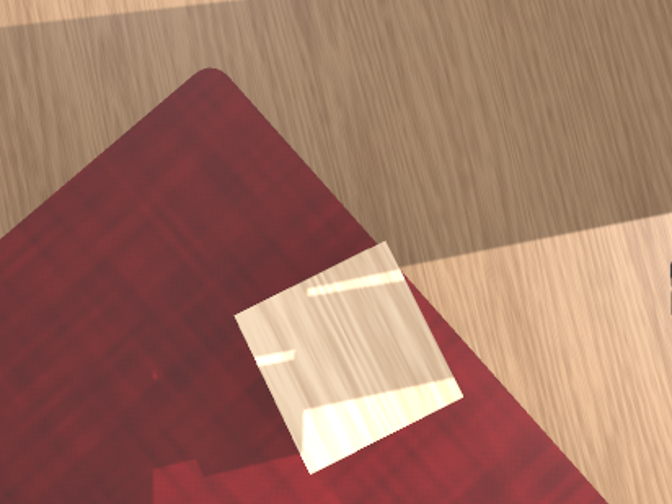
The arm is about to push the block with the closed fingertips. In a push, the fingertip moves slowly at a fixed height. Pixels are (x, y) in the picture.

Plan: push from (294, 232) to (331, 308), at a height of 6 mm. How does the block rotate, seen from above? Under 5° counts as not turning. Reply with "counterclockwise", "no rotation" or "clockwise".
no rotation
